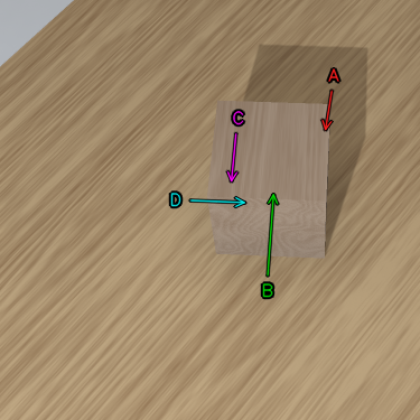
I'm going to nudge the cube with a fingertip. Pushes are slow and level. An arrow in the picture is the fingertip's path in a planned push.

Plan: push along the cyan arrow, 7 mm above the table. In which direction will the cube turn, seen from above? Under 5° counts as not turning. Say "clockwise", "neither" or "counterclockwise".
neither
